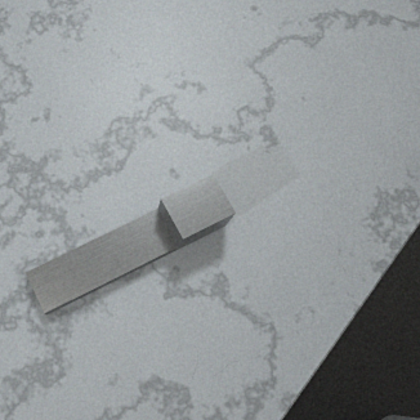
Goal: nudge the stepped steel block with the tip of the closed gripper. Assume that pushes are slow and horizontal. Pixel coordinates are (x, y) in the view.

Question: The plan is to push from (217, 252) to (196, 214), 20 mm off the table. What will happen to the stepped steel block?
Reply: It slides, and turns counterclockwise by about 10° (seen from above).
